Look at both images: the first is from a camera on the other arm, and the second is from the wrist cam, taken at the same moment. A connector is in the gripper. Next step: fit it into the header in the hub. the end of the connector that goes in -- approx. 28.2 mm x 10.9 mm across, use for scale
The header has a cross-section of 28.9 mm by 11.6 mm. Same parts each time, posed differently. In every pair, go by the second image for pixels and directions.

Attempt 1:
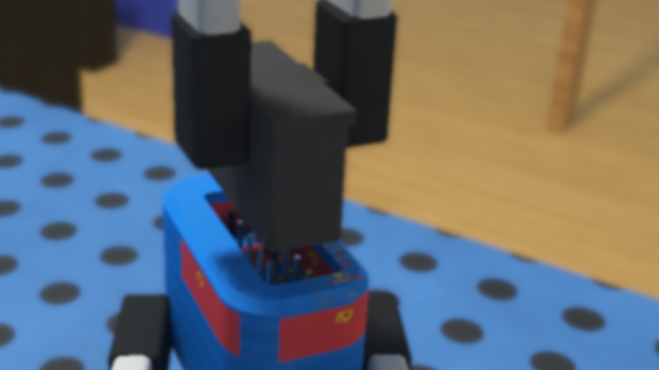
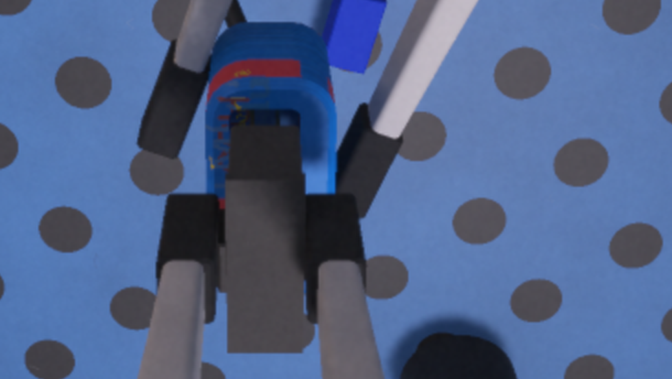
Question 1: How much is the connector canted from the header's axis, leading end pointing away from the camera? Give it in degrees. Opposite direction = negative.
0.0
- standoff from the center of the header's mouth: 4.8 mm

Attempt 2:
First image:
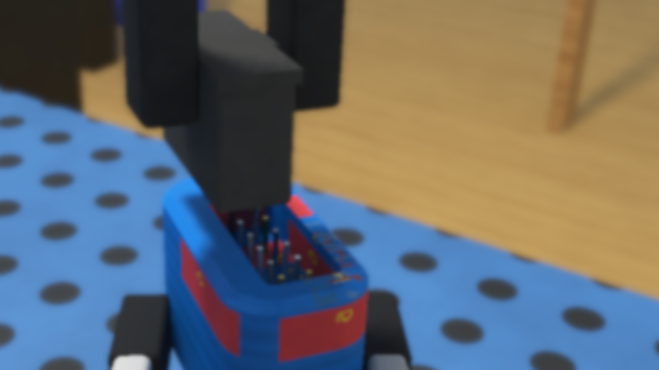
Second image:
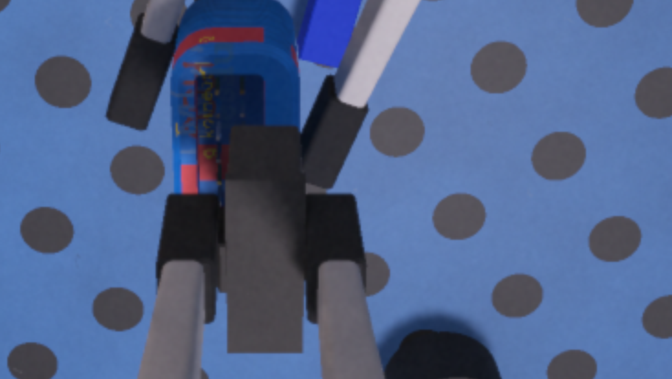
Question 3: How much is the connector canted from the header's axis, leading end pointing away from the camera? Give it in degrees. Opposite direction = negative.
-1.2
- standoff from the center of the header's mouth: 9.1 mm

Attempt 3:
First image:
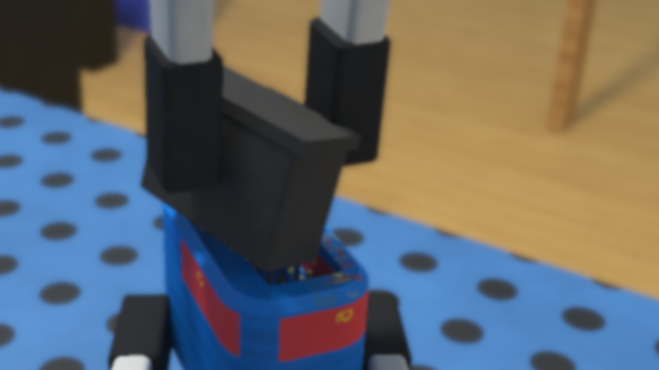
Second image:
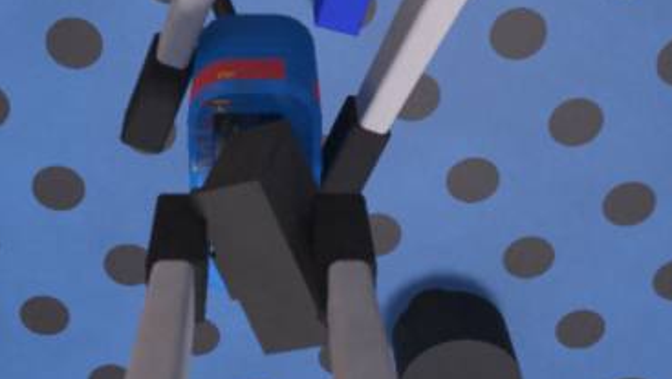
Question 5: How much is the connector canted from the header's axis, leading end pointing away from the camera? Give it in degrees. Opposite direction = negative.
-0.2
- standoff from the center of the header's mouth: 2.4 mm
